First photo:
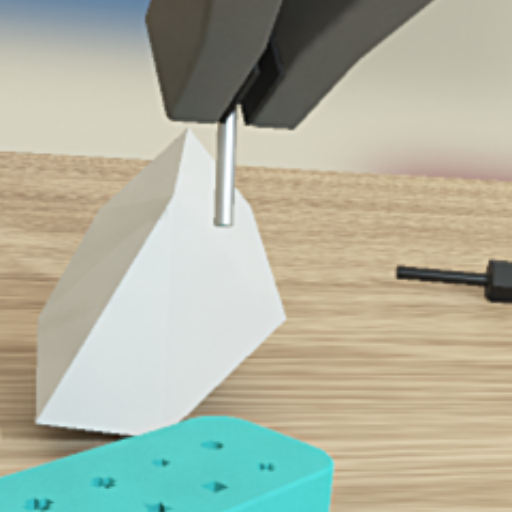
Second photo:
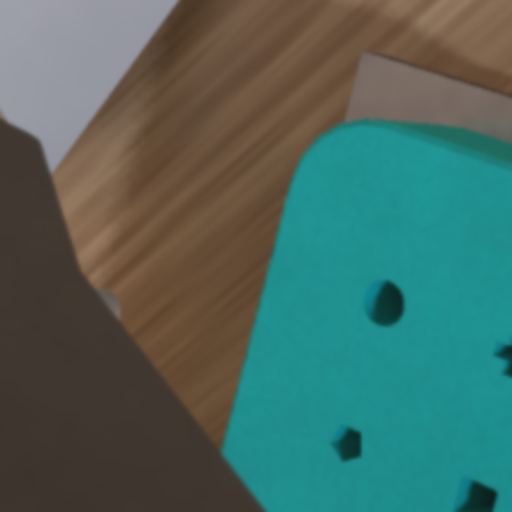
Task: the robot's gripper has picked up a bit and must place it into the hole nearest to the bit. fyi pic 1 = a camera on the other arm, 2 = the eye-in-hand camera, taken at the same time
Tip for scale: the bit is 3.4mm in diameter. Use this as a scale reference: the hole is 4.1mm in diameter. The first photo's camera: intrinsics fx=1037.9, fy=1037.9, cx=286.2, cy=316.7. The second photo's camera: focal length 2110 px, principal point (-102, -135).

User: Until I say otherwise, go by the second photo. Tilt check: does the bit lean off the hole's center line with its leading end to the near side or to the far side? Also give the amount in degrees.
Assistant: Can't tell exactly from this view: probably between 20.0° to the near side and 9.0° to the far side. A closer look or another angle would help.
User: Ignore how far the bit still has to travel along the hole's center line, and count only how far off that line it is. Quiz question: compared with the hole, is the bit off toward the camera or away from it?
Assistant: Away from it
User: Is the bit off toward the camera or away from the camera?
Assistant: away from the camera
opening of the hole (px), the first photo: (212, 445)
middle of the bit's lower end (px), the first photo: (223, 226)
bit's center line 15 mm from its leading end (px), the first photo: (226, 140)
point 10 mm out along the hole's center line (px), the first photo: (216, 393)
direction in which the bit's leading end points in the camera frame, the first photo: [-0.04, 1.00, 0.01]
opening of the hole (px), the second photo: (383, 303)
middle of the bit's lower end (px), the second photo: (106, 315)
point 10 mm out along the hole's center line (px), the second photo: (326, 306)
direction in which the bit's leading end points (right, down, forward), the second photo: [0.74, 0.31, 0.60]
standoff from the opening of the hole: 40 mm
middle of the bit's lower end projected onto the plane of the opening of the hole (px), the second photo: (373, 301)
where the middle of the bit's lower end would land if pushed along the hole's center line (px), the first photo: (207, 443)
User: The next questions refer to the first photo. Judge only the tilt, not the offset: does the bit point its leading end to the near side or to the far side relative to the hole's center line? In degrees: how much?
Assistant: near side, 13.9°
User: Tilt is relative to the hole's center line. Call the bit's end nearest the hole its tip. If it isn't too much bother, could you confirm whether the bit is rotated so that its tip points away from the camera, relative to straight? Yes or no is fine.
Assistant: No
